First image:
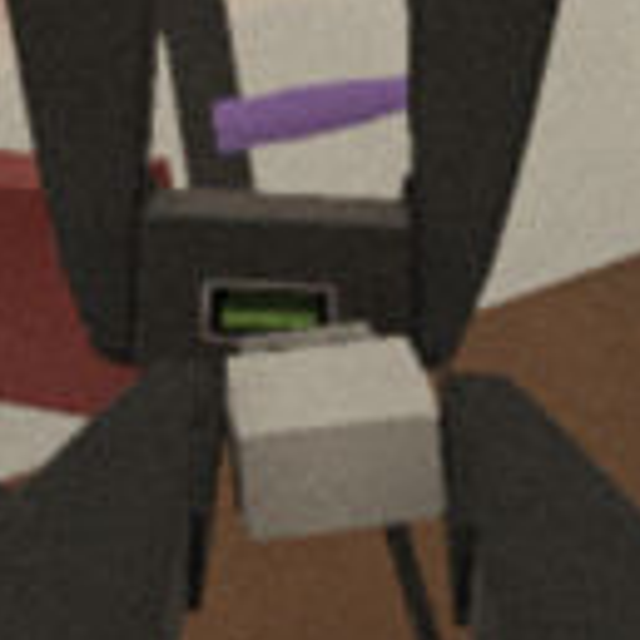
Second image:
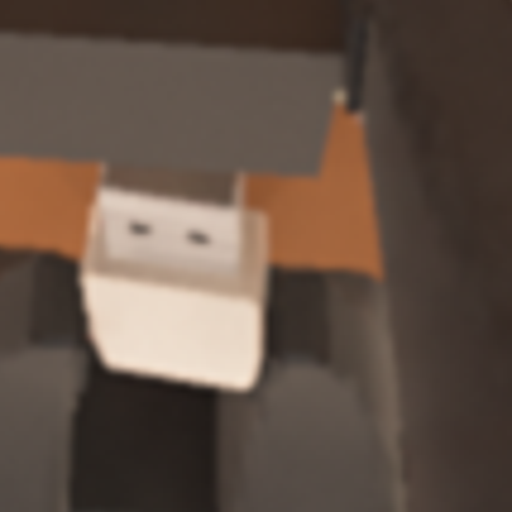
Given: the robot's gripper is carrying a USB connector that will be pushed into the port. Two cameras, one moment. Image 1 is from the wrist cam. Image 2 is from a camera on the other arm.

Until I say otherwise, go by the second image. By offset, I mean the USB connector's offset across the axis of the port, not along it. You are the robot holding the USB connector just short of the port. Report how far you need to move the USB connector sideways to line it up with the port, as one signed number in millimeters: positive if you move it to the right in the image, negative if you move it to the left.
-4.2 mm
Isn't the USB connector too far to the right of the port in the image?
Yes
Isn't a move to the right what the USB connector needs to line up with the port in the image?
No
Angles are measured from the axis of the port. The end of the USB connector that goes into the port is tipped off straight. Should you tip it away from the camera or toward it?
away
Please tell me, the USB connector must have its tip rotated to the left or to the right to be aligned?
To the right.
